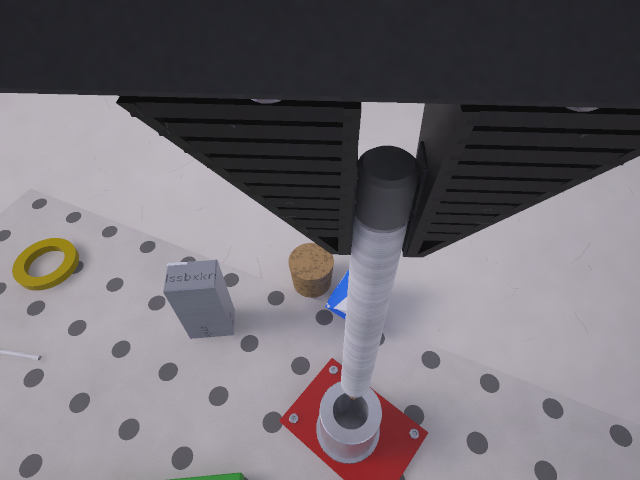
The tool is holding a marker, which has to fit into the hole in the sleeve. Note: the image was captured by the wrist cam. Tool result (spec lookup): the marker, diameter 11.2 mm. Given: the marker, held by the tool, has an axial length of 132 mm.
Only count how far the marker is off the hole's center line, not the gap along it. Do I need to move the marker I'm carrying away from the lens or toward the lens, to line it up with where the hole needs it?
I need to move it away from the lens.

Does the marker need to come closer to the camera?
No.
